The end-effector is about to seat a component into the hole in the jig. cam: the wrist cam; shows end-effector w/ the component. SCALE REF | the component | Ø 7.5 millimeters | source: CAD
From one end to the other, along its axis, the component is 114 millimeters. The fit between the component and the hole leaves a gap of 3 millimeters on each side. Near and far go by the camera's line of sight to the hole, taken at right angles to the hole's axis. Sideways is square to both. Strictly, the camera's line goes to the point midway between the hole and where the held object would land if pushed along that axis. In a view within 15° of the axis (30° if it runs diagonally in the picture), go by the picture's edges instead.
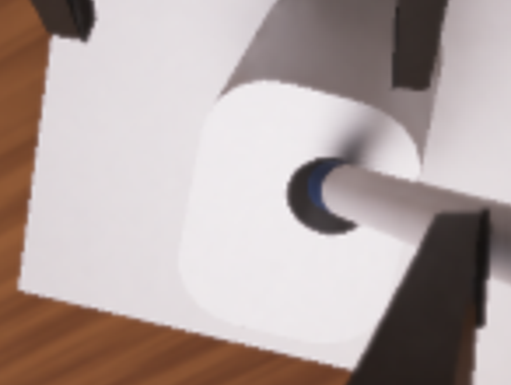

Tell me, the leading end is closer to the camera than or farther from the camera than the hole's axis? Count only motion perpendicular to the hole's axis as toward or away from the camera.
closer
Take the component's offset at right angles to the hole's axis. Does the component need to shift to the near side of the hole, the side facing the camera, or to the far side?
far
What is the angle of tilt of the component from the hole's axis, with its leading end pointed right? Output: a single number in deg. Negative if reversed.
-13
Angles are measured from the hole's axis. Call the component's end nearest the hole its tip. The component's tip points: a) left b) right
a
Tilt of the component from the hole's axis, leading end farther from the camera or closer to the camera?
farther
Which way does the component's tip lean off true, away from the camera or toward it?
Away
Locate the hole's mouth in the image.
x=329, y=197
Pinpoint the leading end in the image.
x=330, y=185
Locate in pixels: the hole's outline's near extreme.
x=341, y=159
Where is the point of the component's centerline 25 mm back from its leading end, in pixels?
x=370, y=198
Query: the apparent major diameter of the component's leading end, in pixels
36
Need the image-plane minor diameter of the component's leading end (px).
35
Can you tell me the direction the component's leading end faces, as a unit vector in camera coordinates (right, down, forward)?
[-0.36, -0.09, 0.93]
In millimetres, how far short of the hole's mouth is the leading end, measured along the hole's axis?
2.4 mm
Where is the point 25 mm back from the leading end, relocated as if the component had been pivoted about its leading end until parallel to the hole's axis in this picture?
x=304, y=263
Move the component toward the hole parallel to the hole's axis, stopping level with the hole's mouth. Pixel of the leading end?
x=333, y=178
